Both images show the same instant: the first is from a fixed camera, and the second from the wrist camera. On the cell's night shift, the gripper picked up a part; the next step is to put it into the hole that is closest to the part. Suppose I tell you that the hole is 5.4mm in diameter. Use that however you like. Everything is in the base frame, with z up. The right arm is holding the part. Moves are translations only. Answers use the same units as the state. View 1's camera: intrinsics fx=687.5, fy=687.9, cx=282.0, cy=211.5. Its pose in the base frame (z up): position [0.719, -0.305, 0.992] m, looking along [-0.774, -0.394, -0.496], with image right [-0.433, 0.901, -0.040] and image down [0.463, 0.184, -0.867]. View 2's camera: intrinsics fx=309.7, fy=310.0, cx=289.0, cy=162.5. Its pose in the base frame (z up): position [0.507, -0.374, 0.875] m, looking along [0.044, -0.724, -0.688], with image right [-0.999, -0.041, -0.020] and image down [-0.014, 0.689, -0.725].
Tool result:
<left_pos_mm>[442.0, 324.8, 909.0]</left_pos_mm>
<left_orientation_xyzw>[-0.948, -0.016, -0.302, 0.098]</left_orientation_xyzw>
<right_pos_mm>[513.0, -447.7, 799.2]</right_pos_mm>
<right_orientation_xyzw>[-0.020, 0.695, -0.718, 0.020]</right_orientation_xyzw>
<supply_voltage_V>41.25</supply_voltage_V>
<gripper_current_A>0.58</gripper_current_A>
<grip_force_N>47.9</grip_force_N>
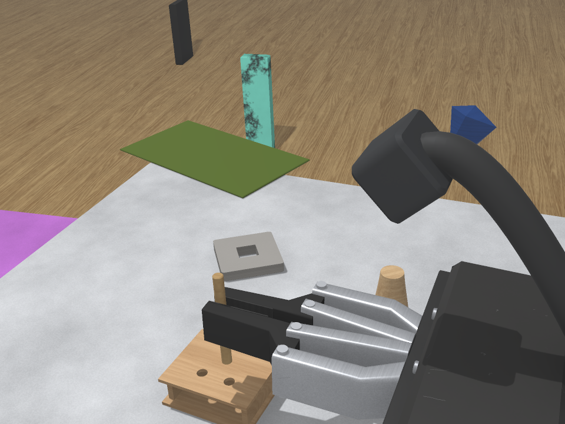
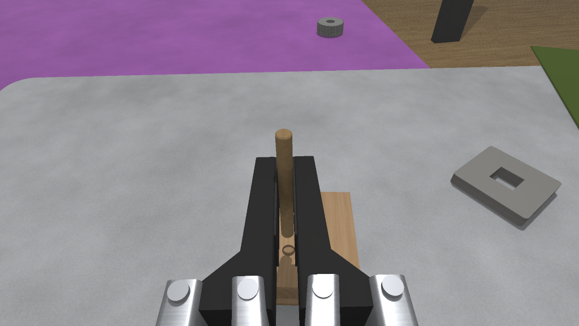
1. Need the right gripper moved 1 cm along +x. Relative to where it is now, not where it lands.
[10.0, 0.0, 0.0]
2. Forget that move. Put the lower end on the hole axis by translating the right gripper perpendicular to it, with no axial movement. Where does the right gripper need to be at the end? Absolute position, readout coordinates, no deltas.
[512.9, -447.7, 799.2]
